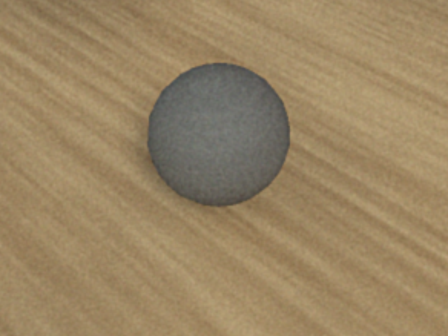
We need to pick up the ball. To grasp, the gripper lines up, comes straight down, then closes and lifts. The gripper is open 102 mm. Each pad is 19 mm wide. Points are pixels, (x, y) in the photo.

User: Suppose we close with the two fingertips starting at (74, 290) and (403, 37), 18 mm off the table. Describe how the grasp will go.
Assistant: It's held firmly, and lifts cleanly.
